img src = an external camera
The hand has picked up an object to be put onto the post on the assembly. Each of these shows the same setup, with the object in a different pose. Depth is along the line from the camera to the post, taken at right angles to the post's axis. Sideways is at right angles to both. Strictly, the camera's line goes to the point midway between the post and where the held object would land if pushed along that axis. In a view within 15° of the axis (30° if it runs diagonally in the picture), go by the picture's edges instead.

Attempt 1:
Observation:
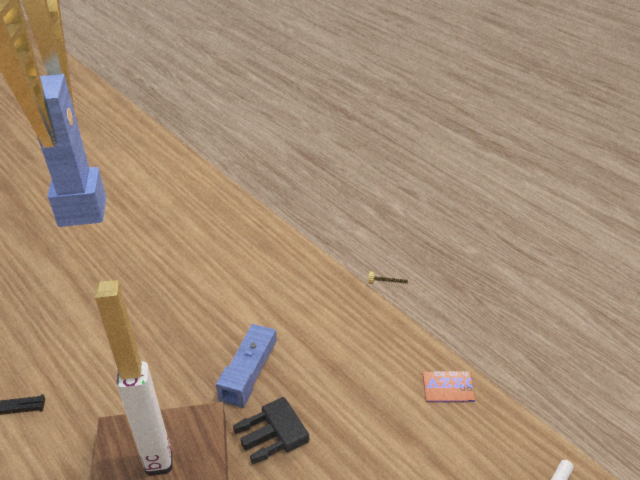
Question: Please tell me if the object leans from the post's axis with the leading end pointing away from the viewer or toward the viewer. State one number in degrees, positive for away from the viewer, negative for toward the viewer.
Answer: 0

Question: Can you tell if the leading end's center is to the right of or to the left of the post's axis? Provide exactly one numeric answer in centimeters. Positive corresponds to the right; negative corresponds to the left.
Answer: 0.0

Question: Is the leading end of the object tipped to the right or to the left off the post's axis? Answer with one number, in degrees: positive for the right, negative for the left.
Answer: 0

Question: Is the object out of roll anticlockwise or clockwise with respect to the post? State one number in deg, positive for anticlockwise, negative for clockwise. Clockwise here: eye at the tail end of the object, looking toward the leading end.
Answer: 0

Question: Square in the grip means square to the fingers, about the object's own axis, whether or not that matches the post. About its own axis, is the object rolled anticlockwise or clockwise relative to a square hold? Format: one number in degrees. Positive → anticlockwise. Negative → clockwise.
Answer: 10

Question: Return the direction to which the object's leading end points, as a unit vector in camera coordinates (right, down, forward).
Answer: [0.03, 0.76, 0.65]

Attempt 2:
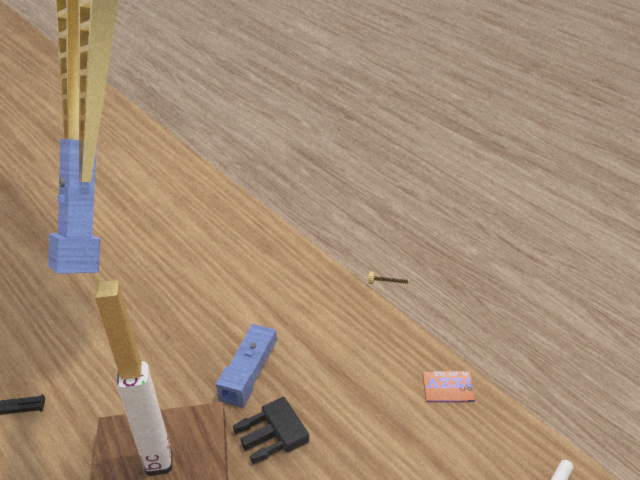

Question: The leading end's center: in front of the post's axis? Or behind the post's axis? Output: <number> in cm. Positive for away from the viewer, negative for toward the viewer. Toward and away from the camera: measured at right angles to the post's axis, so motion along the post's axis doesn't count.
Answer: 0.8

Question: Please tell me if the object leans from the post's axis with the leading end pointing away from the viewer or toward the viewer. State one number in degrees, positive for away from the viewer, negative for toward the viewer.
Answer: -29

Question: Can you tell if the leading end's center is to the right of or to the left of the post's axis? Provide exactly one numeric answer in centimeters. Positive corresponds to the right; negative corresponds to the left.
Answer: -1.1

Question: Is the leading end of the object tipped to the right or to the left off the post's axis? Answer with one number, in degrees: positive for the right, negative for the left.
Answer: -19

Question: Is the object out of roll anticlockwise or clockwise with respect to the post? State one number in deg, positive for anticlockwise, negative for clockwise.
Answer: 24

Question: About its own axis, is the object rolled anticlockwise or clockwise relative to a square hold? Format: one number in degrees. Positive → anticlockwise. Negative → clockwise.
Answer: 0

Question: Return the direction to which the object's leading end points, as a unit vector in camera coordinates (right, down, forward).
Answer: [-0.07, 0.99, 0.11]

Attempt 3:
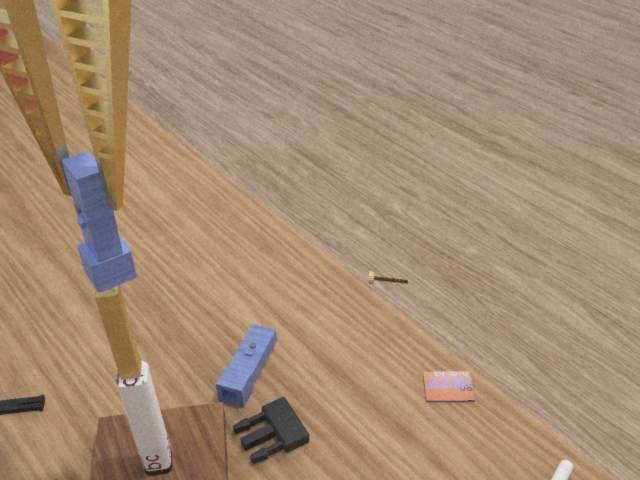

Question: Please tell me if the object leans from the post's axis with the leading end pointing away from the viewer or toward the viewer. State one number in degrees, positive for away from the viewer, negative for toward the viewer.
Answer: -2

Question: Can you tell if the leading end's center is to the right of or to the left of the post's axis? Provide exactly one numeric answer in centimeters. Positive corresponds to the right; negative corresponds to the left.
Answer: 0.4

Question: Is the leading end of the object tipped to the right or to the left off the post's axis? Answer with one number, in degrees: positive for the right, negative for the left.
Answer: -1

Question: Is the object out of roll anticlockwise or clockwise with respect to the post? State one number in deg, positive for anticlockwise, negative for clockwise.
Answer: 27

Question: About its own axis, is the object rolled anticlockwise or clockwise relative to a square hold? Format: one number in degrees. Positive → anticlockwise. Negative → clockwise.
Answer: -29

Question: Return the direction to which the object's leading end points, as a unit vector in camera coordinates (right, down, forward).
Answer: [0.02, 0.79, 0.61]

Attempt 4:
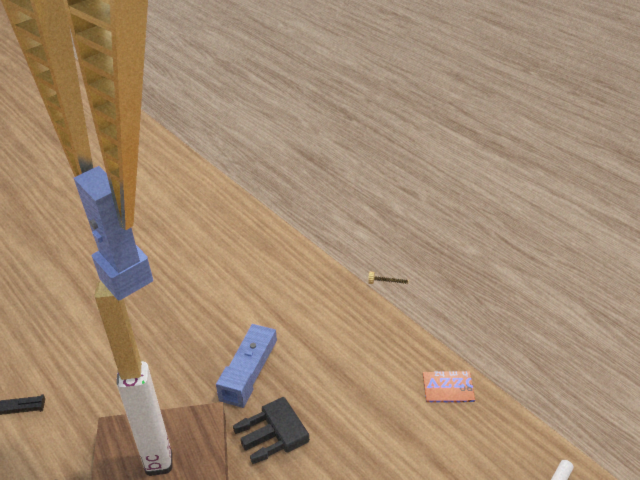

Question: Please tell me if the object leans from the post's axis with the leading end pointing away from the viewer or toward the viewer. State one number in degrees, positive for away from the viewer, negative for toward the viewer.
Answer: 5

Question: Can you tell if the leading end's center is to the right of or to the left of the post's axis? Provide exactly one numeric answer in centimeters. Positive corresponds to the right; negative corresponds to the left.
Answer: 1.0

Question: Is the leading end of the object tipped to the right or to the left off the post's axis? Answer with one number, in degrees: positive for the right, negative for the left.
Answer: 1

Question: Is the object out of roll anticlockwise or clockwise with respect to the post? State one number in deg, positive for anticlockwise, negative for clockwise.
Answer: 33

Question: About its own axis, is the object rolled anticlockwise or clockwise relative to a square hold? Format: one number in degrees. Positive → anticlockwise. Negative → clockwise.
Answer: -9

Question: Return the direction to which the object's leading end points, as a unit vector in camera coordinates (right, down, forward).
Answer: [0.01, 0.70, 0.71]

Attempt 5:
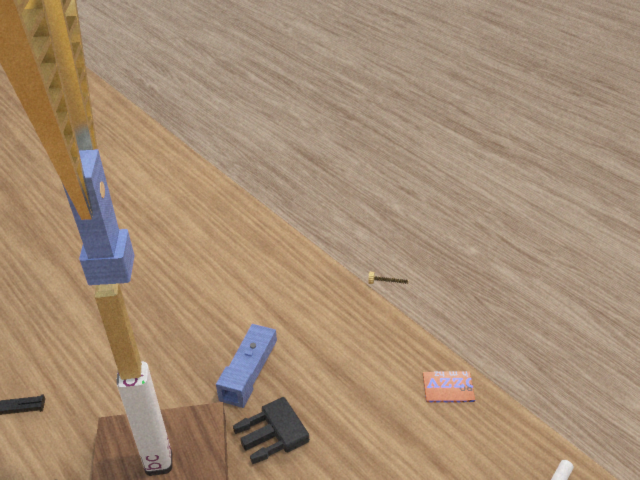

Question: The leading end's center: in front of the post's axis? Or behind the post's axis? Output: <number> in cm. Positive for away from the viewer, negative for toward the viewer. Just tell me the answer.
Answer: -0.4

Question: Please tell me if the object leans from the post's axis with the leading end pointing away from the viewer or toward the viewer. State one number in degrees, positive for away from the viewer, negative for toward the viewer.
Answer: 2

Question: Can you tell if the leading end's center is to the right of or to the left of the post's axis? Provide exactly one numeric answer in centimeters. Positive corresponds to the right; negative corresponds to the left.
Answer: 0.4

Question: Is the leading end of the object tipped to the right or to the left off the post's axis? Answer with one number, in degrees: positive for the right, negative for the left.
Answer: 0

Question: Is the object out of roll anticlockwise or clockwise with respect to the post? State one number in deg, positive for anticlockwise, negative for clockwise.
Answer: -4

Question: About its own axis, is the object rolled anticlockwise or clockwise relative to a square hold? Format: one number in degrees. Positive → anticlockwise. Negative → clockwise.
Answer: 0

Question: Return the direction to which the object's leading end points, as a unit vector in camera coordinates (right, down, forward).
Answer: [0.02, 0.74, 0.67]

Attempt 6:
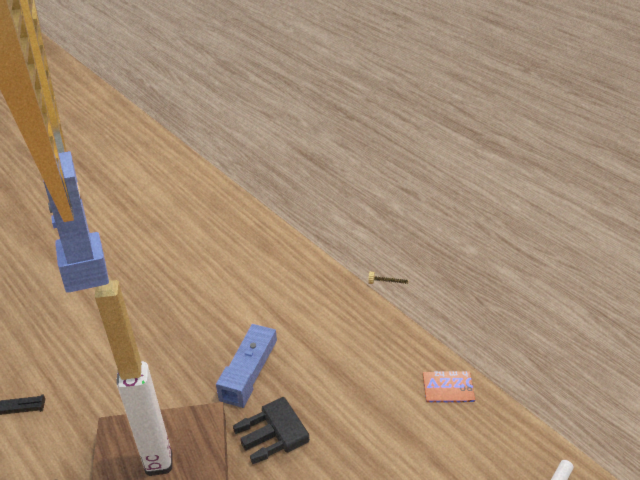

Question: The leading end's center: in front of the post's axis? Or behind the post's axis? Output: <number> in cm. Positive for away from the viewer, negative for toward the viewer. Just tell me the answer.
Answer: -0.3

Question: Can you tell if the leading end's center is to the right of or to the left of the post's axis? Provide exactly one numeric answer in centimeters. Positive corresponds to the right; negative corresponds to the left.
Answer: -0.7

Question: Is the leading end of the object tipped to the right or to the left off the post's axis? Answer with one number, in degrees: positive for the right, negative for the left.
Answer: -2

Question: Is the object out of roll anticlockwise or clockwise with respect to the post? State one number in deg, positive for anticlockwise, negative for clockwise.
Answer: 12

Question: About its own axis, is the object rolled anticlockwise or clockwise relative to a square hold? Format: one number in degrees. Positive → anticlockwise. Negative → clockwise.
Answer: 4

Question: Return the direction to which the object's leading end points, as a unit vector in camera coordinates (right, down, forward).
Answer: [-0.02, 0.76, 0.65]

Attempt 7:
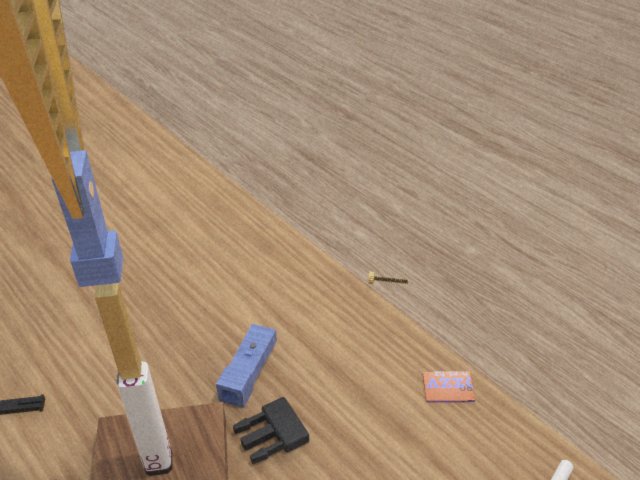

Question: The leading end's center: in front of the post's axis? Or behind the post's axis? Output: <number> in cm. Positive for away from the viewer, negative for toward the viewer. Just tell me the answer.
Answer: 0.0

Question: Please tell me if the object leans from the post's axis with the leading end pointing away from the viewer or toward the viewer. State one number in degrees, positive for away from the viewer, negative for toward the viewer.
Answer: 0

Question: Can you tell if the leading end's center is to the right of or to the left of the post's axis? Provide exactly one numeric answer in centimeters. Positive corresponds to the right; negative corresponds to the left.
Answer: 0.0

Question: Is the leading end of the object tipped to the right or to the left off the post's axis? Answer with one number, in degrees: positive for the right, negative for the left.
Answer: 0

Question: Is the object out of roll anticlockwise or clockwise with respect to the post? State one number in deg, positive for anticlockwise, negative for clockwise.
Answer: 0

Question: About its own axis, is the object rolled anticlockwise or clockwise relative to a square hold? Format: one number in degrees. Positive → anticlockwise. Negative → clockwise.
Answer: 0

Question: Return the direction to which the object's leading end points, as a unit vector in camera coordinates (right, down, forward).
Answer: [0.03, 0.76, 0.65]
